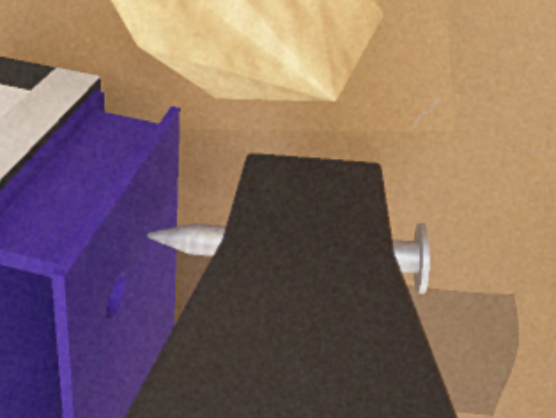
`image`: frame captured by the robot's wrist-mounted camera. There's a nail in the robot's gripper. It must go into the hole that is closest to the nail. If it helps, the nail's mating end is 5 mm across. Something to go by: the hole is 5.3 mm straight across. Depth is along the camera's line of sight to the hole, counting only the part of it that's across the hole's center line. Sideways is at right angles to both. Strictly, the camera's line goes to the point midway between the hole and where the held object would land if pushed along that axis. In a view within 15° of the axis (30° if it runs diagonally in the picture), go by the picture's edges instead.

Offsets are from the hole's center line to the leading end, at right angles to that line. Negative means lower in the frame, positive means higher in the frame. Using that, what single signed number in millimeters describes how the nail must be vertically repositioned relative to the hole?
-10.2 mm
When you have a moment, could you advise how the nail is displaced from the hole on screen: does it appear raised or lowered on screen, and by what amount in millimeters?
Raised, 10.2 mm
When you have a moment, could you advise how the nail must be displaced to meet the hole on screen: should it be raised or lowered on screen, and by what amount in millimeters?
Lowered, 10.2 mm
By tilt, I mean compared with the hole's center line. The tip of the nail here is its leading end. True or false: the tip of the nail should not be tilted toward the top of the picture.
False
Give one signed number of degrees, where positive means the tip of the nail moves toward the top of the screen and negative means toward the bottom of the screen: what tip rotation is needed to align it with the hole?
8
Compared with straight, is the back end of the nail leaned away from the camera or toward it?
Away from the camera
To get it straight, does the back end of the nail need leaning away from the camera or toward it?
Toward the camera
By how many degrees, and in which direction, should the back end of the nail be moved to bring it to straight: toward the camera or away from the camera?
3°, toward the camera
